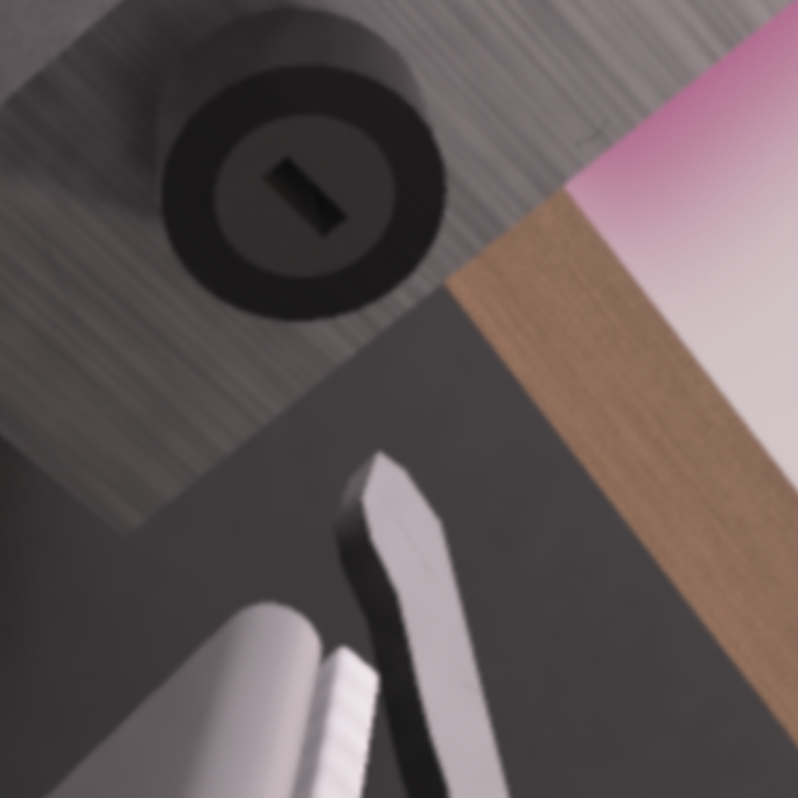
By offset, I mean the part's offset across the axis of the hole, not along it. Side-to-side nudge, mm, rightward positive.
-0.8 mm

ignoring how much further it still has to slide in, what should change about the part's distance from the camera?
make it farther

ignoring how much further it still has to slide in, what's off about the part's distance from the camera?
it's too close

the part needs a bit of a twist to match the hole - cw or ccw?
cw

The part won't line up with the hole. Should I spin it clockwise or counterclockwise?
Spin it 5.8° clockwise.

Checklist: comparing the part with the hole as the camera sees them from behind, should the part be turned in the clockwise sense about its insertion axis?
Yes
